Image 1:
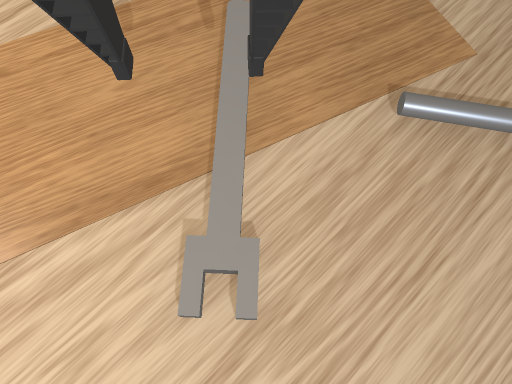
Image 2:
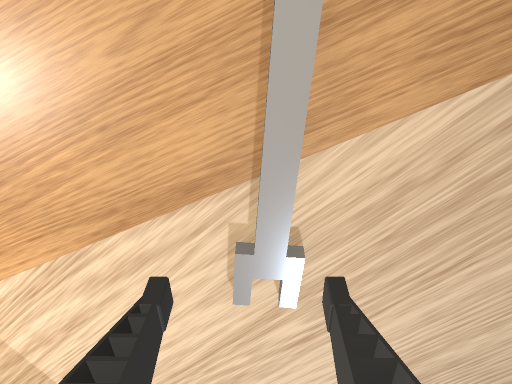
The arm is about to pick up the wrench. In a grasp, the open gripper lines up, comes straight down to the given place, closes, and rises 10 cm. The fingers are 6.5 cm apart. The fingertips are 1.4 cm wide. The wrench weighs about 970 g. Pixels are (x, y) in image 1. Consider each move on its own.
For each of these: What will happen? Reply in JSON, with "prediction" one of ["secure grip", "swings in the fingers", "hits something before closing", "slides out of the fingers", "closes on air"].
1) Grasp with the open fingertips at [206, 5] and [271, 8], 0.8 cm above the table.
{"prediction": "swings in the fingers"}
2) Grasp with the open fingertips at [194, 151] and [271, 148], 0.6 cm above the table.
{"prediction": "secure grip"}
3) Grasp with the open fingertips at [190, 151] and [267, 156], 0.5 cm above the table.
{"prediction": "secure grip"}
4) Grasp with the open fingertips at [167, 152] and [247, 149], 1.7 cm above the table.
{"prediction": "closes on air"}
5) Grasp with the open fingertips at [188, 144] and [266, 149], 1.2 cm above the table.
{"prediction": "secure grip"}
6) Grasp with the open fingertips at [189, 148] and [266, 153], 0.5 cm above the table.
{"prediction": "secure grip"}
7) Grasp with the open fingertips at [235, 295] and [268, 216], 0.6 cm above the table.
{"prediction": "hits something before closing"}
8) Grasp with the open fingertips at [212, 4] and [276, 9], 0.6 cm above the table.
{"prediction": "swings in the fingers"}
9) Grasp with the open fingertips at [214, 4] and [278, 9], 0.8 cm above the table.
{"prediction": "swings in the fingers"}
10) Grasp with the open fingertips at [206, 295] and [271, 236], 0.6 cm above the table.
{"prediction": "hits something before closing"}
